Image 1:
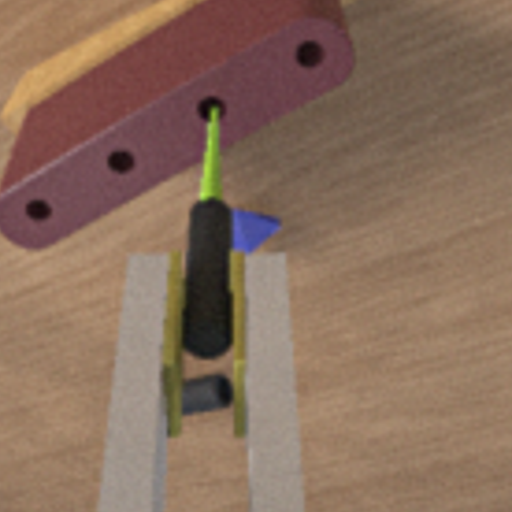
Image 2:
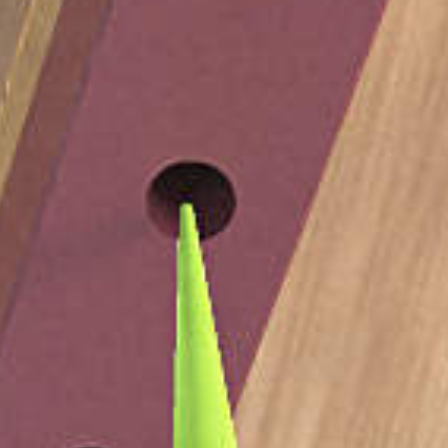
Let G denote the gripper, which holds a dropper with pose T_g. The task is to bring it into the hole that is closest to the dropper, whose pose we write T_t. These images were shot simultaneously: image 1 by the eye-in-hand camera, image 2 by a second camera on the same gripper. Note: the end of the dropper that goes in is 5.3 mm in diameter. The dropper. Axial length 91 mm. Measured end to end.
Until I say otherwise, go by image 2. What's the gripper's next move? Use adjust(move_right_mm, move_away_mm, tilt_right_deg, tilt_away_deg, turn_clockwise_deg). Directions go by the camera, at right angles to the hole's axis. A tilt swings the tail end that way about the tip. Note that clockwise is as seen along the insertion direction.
adjust(0.4, -0.7, -2, -2, 0)
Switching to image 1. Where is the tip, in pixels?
(214,108)
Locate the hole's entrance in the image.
(212,109)
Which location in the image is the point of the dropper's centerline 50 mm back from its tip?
(211,215)
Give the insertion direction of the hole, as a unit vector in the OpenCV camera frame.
[-0.03, -0.62, 0.78]
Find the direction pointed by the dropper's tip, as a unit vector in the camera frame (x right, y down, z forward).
[-0.03, -0.59, 0.80]
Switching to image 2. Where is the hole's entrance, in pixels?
(190,202)
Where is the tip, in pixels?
(186,209)
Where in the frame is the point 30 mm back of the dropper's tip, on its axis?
(199,383)
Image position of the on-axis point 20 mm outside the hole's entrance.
(192,305)
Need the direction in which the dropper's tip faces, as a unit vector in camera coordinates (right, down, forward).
[-0.03, -0.46, 0.89]
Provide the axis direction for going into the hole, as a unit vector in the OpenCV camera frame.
[0.00, -0.44, 0.90]
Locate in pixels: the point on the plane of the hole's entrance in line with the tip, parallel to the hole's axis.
(186,209)
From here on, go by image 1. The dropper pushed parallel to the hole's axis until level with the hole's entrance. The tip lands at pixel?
(214,108)
